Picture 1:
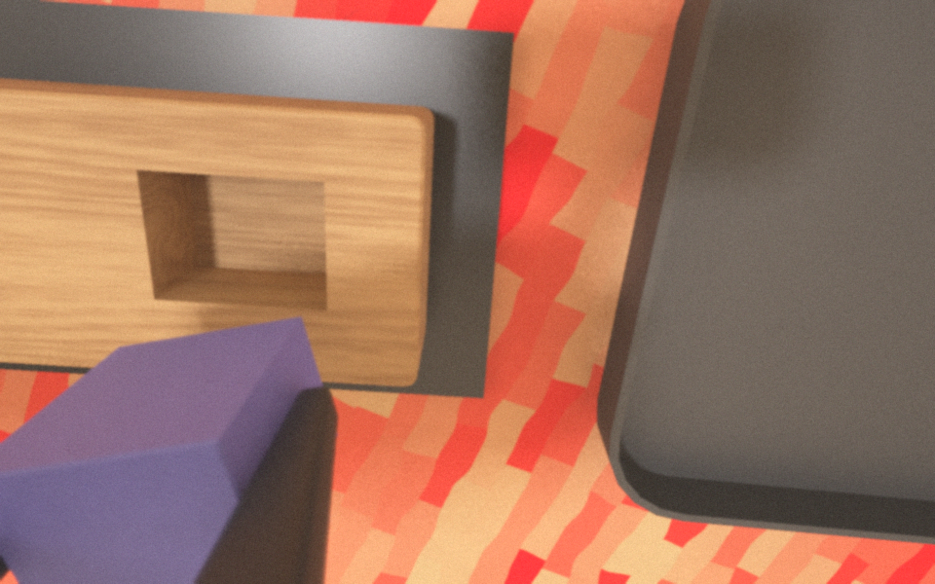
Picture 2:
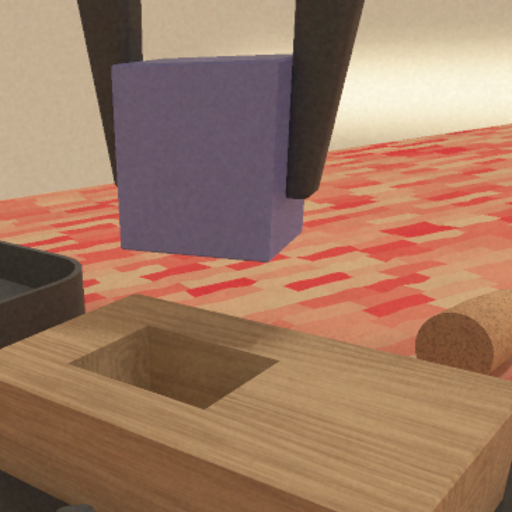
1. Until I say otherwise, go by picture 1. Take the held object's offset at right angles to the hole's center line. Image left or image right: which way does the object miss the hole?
Image right
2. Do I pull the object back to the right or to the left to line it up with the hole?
left
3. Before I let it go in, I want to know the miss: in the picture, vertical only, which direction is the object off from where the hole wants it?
Down
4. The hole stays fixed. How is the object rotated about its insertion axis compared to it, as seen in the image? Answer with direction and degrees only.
counterclockwise 14 degrees
